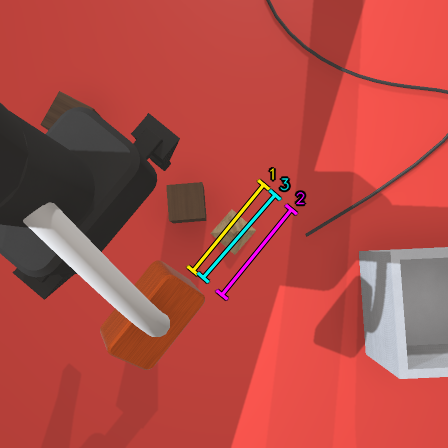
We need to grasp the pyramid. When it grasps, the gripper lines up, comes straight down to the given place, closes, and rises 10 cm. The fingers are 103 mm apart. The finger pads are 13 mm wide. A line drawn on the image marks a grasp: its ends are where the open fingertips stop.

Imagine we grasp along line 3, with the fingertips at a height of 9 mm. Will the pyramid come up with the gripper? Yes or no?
No
